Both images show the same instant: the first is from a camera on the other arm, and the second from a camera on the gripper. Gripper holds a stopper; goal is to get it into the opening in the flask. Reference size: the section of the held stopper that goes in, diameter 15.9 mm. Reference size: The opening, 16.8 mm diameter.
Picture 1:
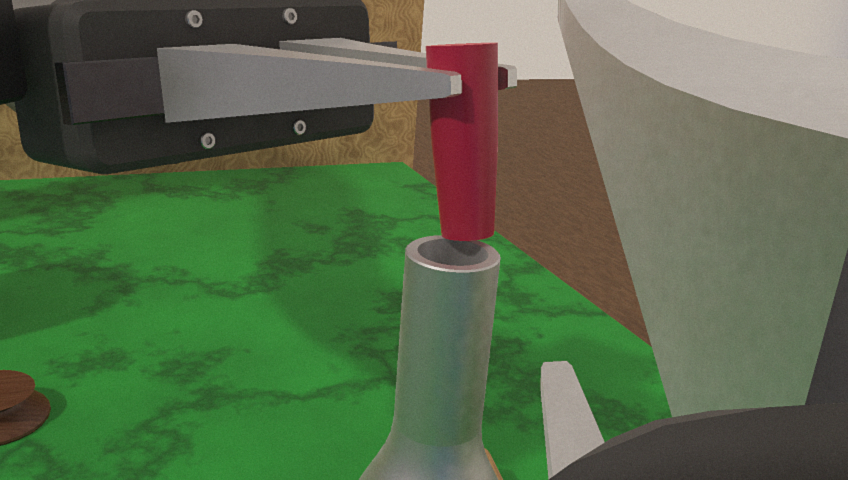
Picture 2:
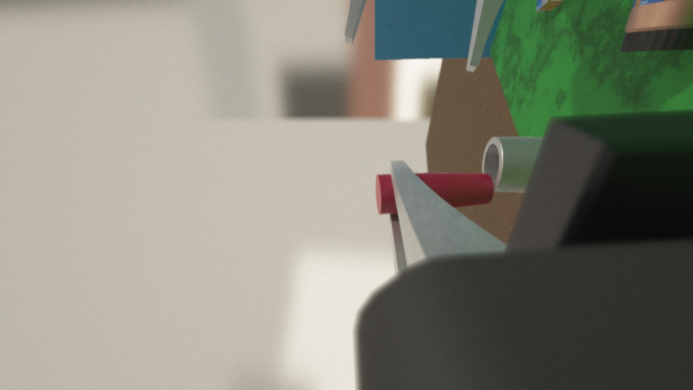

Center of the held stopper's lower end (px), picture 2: [485, 188]
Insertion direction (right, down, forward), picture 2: [0.99, 0.03, -0.12]
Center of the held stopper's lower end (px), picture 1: [467, 234]
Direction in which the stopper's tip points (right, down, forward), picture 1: [0.04, 0.97, 0.25]
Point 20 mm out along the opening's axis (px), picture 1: [460, 170]
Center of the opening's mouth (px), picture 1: [453, 251]
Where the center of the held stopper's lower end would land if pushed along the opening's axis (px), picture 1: [467, 238]
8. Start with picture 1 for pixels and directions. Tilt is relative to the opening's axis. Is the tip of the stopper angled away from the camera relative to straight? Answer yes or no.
no
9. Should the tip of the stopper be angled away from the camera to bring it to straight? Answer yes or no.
yes
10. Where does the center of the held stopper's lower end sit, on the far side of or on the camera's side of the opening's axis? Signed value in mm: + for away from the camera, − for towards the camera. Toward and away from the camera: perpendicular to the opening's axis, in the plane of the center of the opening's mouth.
9.6
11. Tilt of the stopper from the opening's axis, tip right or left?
Right
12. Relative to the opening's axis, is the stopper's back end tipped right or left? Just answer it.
Left
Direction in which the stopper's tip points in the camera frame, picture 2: [1.00, -0.06, 0.02]
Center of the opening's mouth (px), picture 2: [491, 164]
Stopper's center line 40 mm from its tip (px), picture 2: [391, 193]
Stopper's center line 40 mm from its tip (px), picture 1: [462, 68]
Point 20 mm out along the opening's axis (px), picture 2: [441, 163]
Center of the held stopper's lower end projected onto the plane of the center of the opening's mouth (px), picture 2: [488, 188]
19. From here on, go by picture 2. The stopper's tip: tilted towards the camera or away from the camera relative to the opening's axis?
Away
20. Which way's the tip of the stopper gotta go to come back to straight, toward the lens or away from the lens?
Toward
